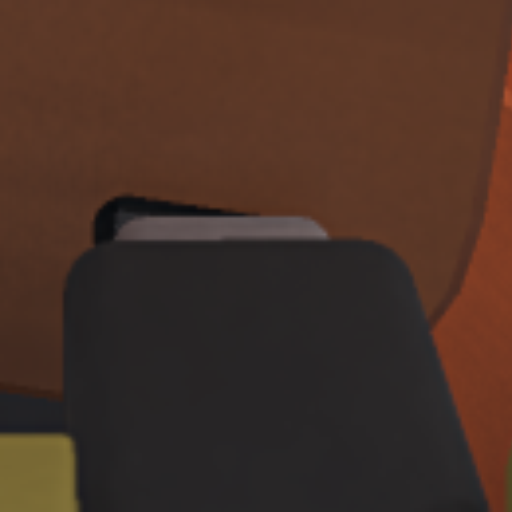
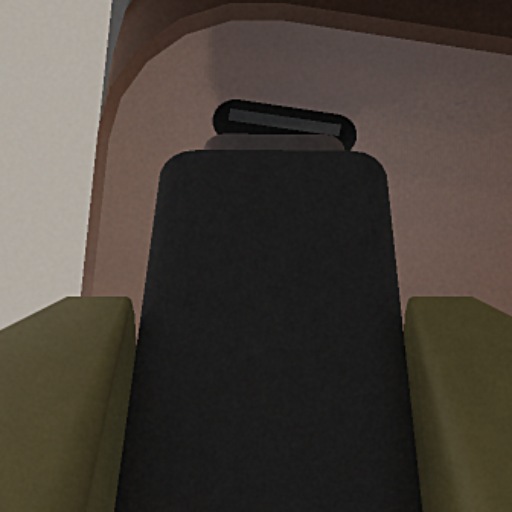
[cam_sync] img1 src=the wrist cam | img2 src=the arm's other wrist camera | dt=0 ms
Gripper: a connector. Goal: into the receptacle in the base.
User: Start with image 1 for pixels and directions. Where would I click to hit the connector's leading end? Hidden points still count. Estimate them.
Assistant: [220, 246]

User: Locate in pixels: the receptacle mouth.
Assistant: [201, 243]

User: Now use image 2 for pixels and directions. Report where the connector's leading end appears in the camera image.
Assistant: [274, 151]

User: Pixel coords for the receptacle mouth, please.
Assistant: [284, 128]

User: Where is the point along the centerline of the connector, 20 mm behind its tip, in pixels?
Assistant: [271, 341]

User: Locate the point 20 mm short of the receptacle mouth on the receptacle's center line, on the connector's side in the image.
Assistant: [286, 311]

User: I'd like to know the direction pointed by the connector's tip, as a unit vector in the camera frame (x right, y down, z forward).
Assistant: [0.01, -0.59, 0.81]

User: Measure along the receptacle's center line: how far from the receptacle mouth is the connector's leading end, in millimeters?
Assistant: 2 mm

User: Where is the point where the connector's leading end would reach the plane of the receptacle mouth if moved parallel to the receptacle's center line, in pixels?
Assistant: [274, 138]

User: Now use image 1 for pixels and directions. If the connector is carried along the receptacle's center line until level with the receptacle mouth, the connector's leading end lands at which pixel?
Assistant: [217, 225]

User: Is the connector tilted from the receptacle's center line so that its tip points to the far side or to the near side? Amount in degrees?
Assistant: 0 deg

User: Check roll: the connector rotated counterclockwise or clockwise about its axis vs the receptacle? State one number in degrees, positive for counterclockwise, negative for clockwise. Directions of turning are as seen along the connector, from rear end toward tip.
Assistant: 9

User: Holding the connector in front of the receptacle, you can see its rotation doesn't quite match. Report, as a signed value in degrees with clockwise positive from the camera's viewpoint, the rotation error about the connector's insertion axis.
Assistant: -9 degrees

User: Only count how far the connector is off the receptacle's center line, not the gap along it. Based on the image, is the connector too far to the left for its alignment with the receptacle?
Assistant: No

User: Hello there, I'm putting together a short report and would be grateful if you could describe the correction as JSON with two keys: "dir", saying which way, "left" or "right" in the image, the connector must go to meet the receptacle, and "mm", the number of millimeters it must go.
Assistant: {"dir": "left", "mm": 1}

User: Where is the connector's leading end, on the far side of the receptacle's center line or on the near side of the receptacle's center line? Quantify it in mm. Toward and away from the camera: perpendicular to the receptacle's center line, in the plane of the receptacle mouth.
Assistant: 1 mm to the near side

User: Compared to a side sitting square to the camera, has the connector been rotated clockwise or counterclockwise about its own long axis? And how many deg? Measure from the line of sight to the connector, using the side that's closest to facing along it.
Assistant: 10 deg clockwise

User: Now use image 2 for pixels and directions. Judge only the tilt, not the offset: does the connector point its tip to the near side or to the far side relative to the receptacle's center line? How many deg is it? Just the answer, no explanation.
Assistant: 0 deg
